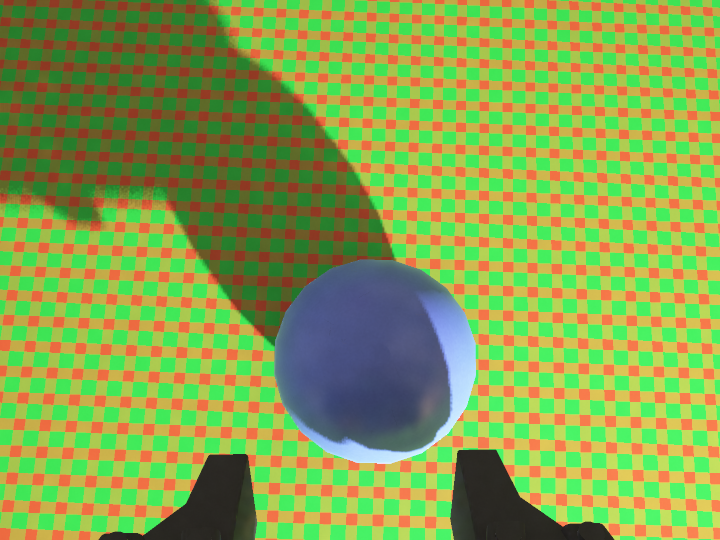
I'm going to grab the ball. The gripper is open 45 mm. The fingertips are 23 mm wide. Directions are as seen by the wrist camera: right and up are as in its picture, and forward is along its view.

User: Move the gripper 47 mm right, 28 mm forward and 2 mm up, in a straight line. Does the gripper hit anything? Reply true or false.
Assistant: true

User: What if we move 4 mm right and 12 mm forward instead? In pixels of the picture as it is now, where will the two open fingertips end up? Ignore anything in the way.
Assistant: [277, 472] and [460, 468]
